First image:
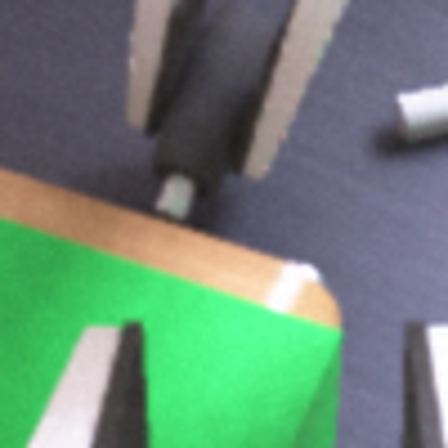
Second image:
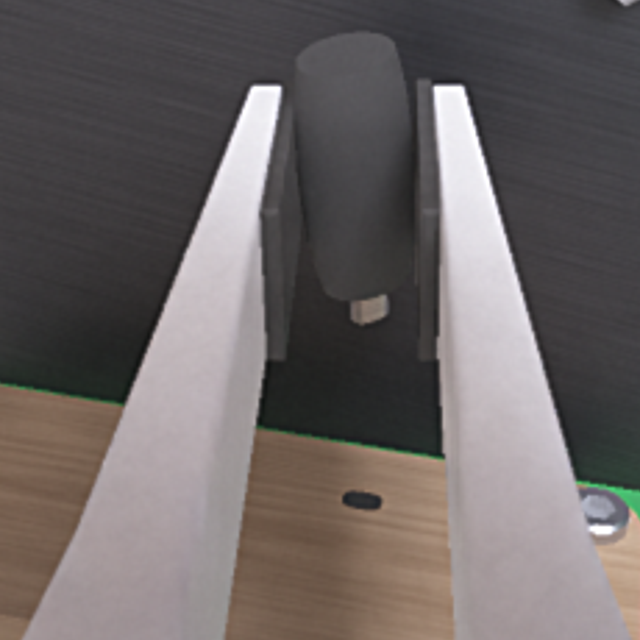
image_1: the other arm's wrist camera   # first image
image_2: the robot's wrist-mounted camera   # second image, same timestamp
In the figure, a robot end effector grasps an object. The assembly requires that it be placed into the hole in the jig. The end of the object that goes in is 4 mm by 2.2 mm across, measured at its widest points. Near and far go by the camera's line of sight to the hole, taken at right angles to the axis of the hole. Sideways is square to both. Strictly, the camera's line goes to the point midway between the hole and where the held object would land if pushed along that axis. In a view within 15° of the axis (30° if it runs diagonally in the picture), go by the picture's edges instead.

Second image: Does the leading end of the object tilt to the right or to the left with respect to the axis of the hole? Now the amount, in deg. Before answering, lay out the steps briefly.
Leading end at [370, 314]
30 mm back along its center line: [347, 73]
If it were straight, that would be at [378, 47]
The difference has a component of 30.0 px to the left
At about 10.83 px/mm, that's 30.0 / 10.83 = 2.8 mm
Its rear end leans asin(2.8 / 30) = 5° that way, so its leading end points to the right
Final answer: 5 deg right
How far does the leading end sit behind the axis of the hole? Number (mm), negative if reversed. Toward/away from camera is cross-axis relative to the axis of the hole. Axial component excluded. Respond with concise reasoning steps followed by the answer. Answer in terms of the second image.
The second image: leading end at [370, 314], hole at [362, 500]
The first image: leading end at [169, 215], hole at [104, 318]
Let g be the gap along the axis, d the offset away from the second image's camera, and s the offset to the right in the second image
s ≈ 0.2 mm
In the second image it looks 18.6 mm out along the axis: 0.74 g + 0.67 d = 18.6
In the first image it looks 16.0 mm out along the axis: 0.88 g - 0.47 d + 0.07 s = 16.0
Solving: g = 20.8 mm, d = 4.8 mm
Final answer: 4.8
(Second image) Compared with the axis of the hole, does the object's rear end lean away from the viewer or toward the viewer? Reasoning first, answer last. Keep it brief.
If it were straight, the object would be seen about 56° from end-on
It's seen about 46° from end-on
Its rear end leans 56 - 46 = 10° toward the viewer, so its leading end points away from the viewer
Final answer: Toward
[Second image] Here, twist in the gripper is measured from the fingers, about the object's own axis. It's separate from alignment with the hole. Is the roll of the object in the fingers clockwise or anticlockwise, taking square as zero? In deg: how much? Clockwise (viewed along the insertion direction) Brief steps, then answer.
Across its leading end, its midline runs from [352, 320] to [387, 308]
Square in the fingers, that would run from [351, 315] to [388, 313]
So it's rolled about 23° anticlockwise
Final answer: 23 deg anticlockwise
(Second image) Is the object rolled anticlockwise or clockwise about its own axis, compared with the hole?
Anticlockwise
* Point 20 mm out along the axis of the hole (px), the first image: [170, 199]
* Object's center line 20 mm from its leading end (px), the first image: [219, 90]
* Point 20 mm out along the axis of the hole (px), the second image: [367, 346]
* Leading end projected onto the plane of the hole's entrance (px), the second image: [364, 470]
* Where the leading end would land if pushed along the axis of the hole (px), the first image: [101, 337]
